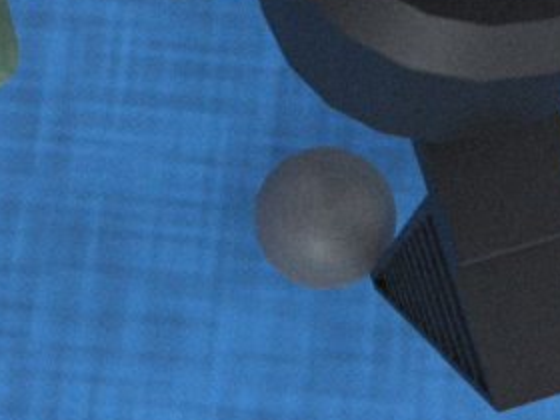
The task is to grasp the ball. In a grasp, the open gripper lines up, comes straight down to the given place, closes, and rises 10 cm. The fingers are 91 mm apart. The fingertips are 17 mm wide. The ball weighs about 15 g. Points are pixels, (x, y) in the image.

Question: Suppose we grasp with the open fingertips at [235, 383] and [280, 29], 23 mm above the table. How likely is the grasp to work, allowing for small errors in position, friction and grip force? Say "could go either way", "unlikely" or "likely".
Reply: could go either way
